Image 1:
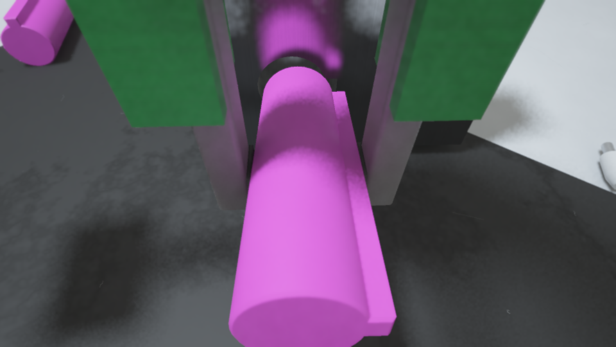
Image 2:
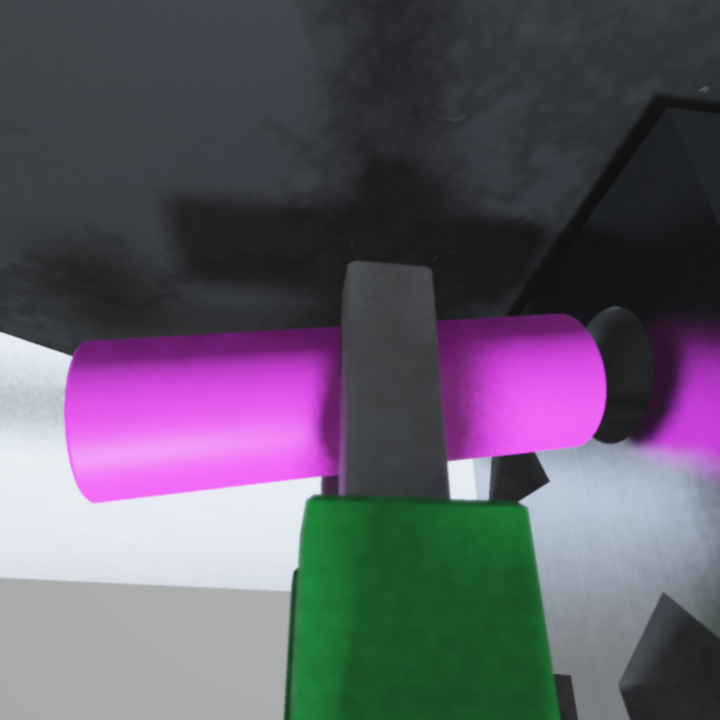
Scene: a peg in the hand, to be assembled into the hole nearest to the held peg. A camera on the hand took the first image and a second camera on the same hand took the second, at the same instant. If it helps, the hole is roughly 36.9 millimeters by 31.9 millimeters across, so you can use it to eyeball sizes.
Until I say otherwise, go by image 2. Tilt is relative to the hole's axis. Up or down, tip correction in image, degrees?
Down 8°
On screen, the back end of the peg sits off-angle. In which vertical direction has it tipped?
Down
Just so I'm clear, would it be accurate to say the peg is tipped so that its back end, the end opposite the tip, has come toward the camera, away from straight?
Yes
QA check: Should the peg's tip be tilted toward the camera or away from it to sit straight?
The tip should be tilted 6° toward the camera.
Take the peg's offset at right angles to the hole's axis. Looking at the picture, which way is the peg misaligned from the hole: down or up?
Down
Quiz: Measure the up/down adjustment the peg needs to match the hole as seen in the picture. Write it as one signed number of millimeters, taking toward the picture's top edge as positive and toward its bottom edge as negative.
+1.7 mm
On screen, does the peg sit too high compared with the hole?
No
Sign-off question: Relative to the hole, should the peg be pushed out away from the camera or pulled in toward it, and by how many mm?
In toward the camera, 1.9 mm
